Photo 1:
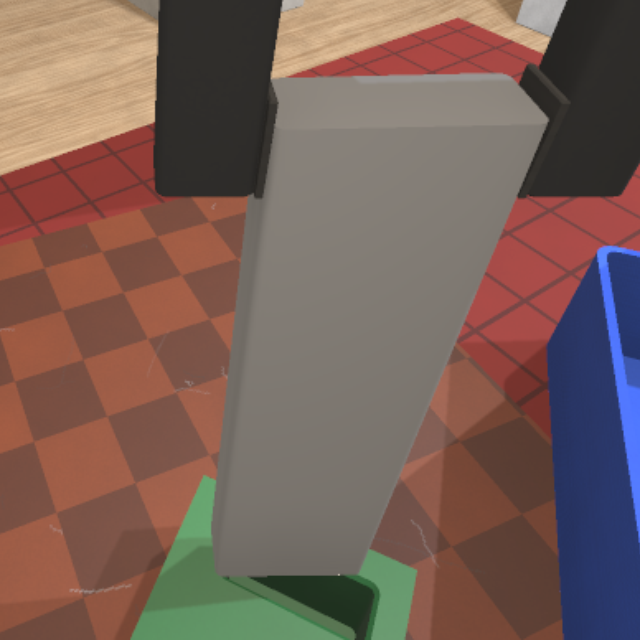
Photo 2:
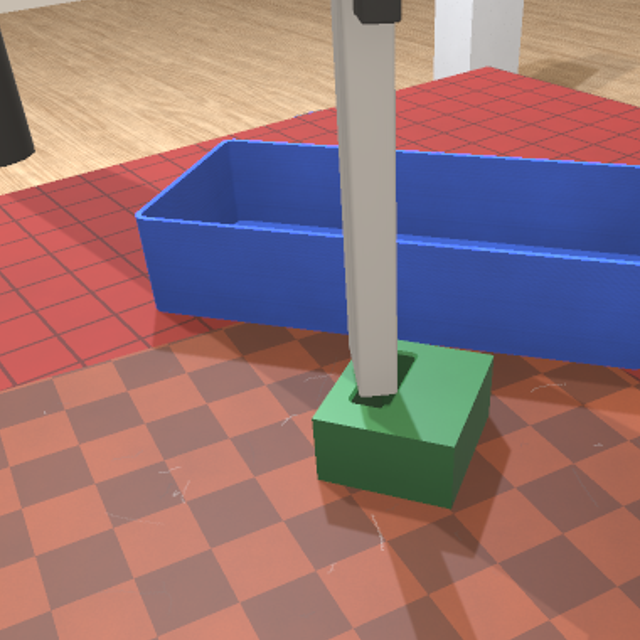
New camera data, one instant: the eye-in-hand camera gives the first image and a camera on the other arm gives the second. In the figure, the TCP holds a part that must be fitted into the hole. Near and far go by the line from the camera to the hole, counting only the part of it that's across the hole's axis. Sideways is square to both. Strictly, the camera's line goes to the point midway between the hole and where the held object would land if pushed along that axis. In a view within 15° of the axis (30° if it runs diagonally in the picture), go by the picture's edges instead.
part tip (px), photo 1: [283, 547]
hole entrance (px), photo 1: [298, 580]
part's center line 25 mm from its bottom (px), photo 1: [298, 490]
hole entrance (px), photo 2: [384, 376]
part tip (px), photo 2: [372, 367]
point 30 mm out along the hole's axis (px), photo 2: [382, 297]
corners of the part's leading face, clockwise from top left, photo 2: [348, 343], [383, 339], [398, 393], [359, 397]
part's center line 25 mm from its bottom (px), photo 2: [370, 299]
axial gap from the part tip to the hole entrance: 7 mm
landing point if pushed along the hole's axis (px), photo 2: [372, 383]
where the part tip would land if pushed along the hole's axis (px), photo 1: [280, 560]
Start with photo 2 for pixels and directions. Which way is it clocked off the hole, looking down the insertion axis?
Counterclockwise
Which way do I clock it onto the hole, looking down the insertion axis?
Clockwise
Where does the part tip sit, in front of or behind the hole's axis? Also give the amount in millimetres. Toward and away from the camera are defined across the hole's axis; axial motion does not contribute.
4 mm in front
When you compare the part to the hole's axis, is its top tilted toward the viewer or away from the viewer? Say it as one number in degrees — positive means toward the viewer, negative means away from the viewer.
0.0
